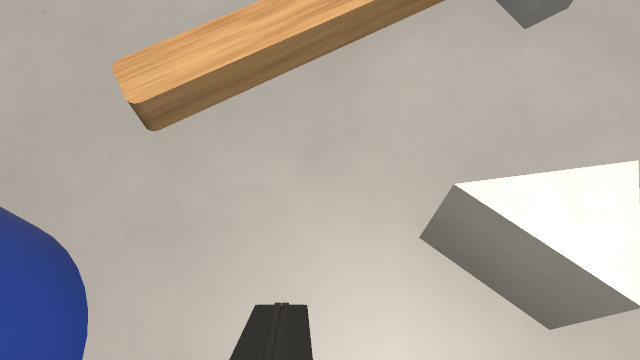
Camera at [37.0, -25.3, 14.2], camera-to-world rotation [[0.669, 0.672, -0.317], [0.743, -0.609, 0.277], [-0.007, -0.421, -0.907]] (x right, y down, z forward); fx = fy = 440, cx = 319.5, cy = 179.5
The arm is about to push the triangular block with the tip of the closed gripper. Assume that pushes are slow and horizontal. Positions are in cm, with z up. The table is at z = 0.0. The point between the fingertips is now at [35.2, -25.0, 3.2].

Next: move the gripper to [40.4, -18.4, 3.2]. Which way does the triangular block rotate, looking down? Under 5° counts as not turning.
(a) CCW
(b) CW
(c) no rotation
a

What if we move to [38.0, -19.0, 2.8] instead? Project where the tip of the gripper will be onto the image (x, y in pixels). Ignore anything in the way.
[520, 242]

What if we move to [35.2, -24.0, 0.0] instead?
[314, 307]

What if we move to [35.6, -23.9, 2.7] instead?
[327, 299]

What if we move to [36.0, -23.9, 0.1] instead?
[334, 323]

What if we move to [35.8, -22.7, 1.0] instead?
[361, 288]

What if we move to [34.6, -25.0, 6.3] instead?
[244, 266]
